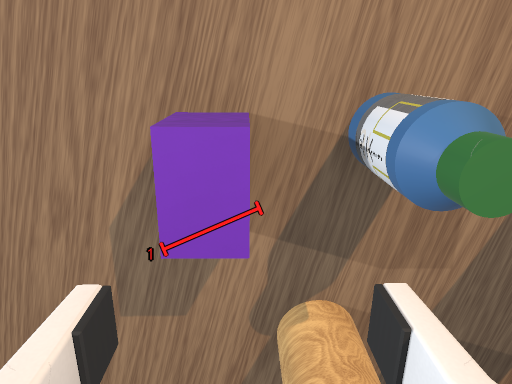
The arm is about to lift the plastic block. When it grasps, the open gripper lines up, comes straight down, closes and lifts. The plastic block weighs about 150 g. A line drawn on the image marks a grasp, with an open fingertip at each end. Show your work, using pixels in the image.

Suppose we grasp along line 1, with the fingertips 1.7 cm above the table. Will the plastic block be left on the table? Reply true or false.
Open fingertips: (163, 249) and (259, 208)
Way in: clear.
The fingers overlap it by 4.3 cm from their tips.
They only catch its edge, so the first finger pushes it aside.
Answer: true
